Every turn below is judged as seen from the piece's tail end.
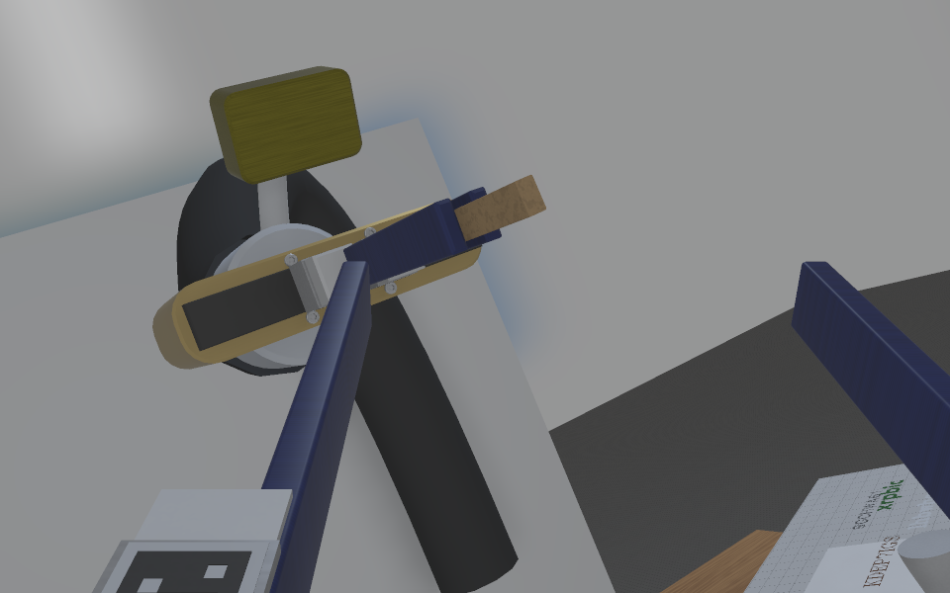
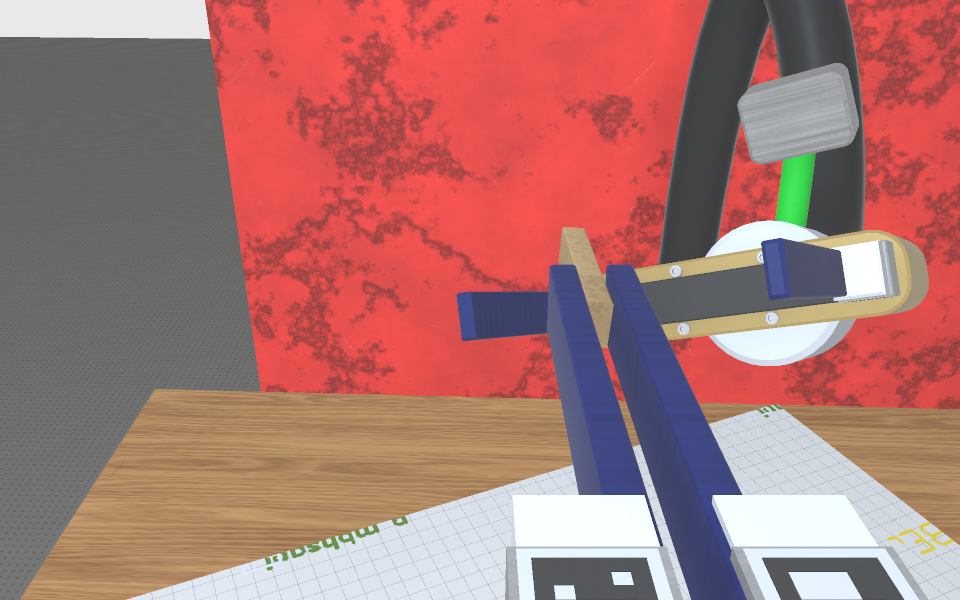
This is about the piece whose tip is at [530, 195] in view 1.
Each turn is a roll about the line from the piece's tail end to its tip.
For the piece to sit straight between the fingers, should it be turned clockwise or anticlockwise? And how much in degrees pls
anticlockwise, 4°
